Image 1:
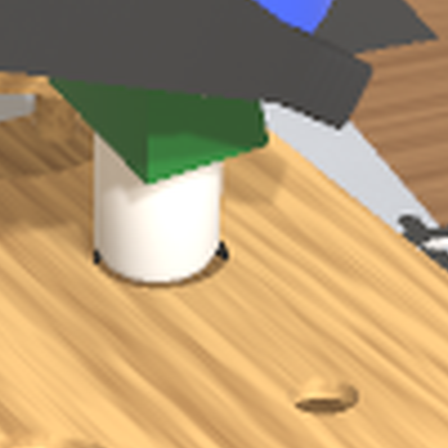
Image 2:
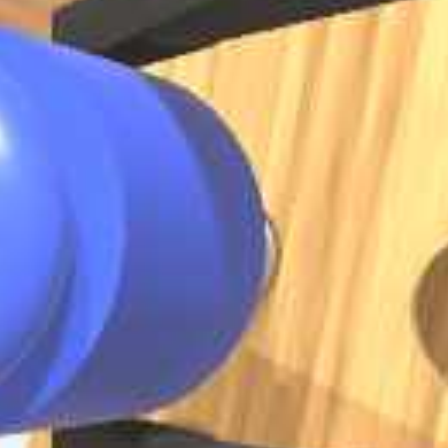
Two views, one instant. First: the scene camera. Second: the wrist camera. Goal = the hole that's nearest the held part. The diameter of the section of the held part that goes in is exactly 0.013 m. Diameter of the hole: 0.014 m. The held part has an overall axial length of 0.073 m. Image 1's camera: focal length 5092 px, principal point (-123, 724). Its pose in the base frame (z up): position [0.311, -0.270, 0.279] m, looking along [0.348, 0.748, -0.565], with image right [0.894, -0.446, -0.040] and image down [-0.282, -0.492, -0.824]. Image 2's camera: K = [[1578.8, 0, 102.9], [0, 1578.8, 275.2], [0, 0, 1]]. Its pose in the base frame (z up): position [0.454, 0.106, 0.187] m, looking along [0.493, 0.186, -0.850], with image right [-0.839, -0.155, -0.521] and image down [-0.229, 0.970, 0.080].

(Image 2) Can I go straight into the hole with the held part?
No. Swing the held part's tail end 5° toward the bottom of the picture and 5° to the far side, pivoting on its tip. Then push it straight in.
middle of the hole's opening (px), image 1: (160, 254)
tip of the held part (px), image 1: (157, 248)
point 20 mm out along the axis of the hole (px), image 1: (159, 82)
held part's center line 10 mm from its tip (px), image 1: (157, 169)
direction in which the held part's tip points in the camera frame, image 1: [0.04, 0.75, 0.67]
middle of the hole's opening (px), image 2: (228, 253)
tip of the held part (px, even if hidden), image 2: (227, 254)
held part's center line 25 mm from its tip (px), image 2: (135, 246)
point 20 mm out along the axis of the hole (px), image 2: (144, 265)
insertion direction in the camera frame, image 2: [0.52, -0.08, 0.85]
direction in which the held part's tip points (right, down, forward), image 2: [0.45, 0.02, 0.89]
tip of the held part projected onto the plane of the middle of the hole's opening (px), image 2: (230, 254)
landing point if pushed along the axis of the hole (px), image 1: (157, 255)
